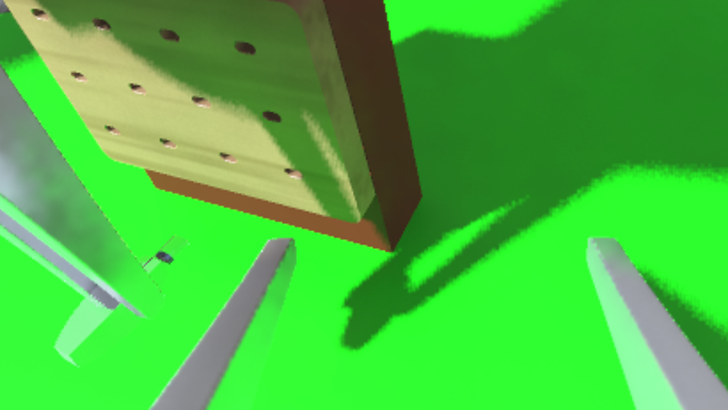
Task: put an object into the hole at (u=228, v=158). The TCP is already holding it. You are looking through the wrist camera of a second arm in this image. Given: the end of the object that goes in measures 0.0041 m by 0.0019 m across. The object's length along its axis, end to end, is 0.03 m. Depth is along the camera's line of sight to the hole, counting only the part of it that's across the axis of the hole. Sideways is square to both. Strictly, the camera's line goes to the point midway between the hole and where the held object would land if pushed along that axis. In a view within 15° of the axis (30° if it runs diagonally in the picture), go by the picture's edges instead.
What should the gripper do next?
Tilt the object's rear end 6.3° right, pivoting on its tip. Twist it 3.7° clockwise, as seen from its rear end. Shift the object 3 mm left and 14 mm away from the camera. Then push it straight in.
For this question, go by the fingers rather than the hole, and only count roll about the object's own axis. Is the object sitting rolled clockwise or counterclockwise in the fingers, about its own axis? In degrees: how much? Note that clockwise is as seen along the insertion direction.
Unclear from this view: probably between 39.0° clockwise and 2.0° counterclockwise. I'd look again from closer, or from another side.
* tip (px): (182, 239)
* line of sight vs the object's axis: 70.5°
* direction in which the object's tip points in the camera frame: [0.49, -0.64, 0.59]
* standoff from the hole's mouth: 29 mm
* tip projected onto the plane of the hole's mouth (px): (257, 142)
